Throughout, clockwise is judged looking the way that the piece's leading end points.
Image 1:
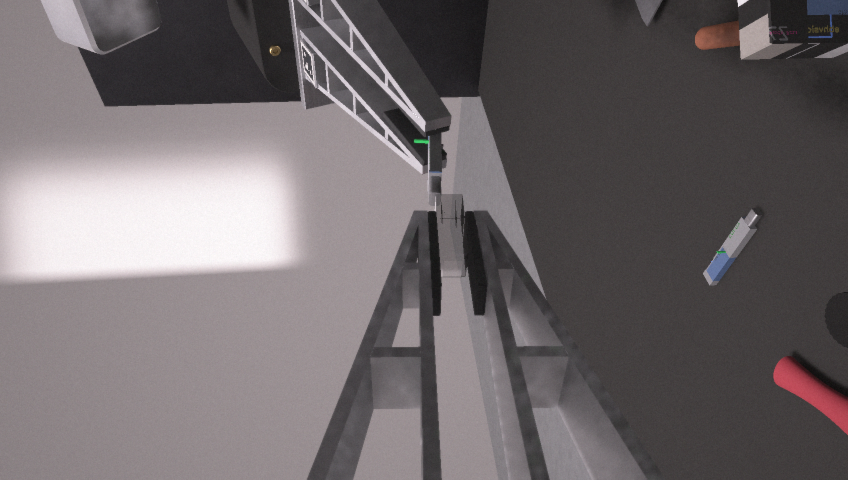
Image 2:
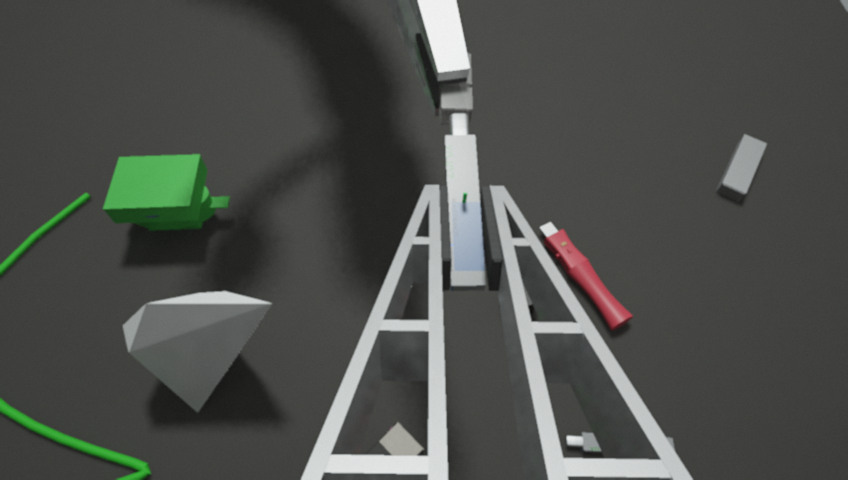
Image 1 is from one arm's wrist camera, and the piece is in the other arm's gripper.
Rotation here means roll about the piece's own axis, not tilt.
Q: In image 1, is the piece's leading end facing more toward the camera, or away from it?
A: Toward
